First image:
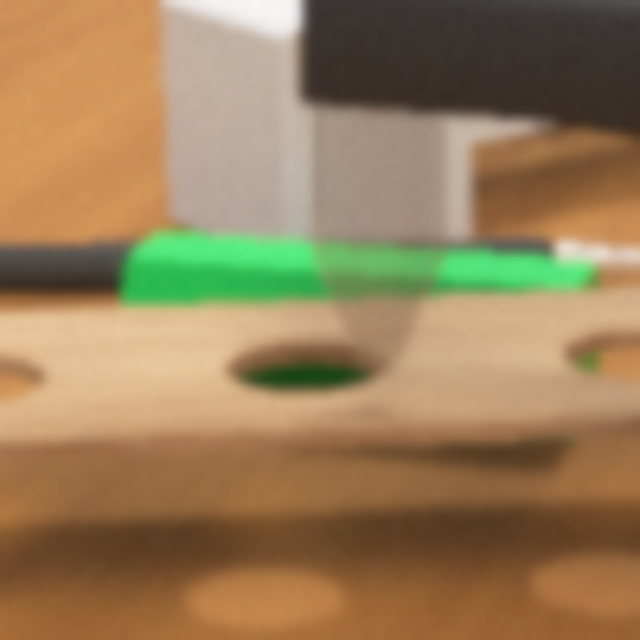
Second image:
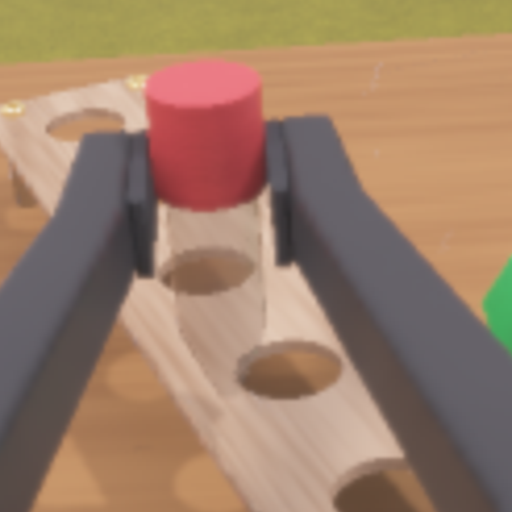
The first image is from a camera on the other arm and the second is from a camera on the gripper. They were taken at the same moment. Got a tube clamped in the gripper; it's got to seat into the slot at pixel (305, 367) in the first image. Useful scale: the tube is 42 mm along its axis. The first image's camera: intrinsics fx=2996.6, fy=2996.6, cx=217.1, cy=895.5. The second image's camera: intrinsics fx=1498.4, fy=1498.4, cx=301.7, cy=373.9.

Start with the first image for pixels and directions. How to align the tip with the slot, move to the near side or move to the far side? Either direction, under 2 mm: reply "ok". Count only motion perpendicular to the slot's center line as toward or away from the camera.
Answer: Far side

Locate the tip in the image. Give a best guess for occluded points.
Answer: [379, 368]

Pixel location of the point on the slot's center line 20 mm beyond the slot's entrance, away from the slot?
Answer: [301, 148]

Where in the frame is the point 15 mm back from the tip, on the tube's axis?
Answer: [378, 198]

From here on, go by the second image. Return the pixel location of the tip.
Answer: [228, 392]

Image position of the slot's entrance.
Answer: [288, 368]

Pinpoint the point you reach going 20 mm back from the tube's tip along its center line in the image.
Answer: [216, 255]

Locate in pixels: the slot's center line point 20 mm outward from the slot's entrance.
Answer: [279, 238]

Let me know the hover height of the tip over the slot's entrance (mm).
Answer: 3.3

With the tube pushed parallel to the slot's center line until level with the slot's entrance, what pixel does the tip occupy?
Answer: [230, 413]

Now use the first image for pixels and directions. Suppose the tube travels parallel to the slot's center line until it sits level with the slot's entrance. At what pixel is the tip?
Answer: [379, 404]
